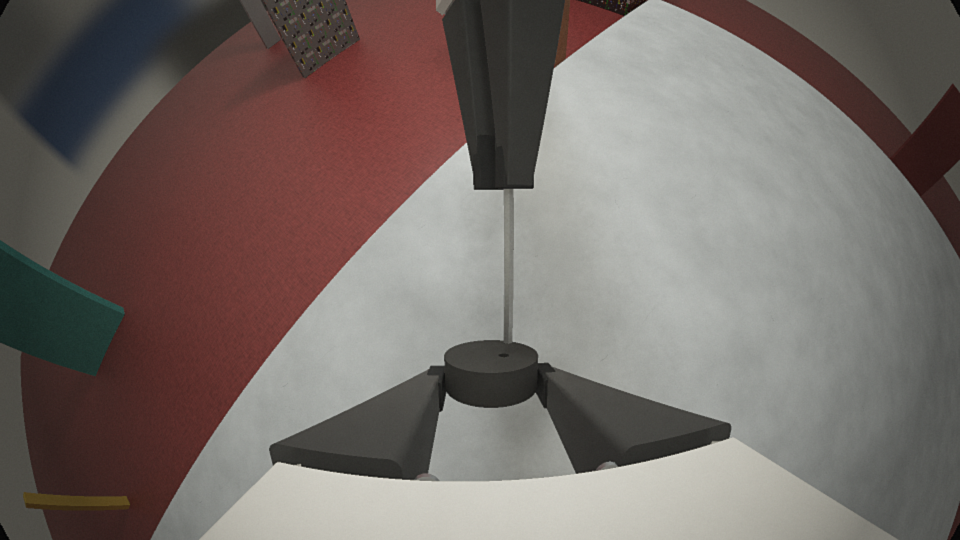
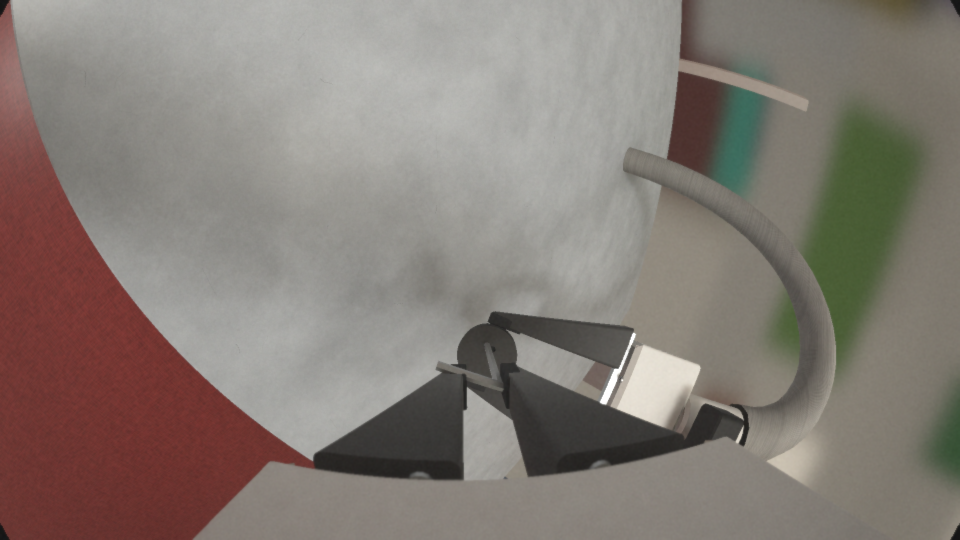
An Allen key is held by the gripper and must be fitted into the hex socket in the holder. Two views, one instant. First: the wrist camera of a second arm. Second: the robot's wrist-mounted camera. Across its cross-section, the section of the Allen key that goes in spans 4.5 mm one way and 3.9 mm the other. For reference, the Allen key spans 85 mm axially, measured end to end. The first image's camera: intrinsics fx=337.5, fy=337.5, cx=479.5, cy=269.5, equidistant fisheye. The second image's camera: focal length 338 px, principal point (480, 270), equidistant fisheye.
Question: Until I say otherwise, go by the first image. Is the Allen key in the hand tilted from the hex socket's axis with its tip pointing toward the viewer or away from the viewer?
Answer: Away

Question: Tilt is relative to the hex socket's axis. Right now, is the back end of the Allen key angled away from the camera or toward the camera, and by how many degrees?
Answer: Toward the camera, 6 degrees

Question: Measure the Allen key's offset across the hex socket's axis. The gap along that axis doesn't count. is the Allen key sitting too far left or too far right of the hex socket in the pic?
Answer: too far right

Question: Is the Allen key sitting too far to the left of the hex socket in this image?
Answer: No

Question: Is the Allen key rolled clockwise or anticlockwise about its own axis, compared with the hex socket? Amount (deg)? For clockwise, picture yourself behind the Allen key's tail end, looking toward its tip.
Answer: Can't tell exactly from this view: probably between 20° clockwise and 17° anticlockwise. A closer look or another angle would help.

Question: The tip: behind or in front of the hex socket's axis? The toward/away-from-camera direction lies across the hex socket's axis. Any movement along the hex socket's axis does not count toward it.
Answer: Behind

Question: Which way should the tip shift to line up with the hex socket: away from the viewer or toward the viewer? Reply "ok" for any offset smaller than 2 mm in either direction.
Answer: Toward
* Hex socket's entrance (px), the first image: (503, 355)
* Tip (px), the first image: (507, 342)
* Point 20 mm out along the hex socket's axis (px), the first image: (503, 312)
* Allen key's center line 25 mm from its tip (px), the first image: (508, 289)
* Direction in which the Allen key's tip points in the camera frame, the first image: [0.01, 0.98, 0.21]
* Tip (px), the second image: (486, 345)
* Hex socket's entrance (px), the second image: (492, 349)
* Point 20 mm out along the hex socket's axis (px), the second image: (491, 355)
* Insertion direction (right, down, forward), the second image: [0.06, 0.04, 1.00]
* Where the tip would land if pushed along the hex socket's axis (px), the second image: (487, 344)
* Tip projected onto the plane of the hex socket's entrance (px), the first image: (507, 351)
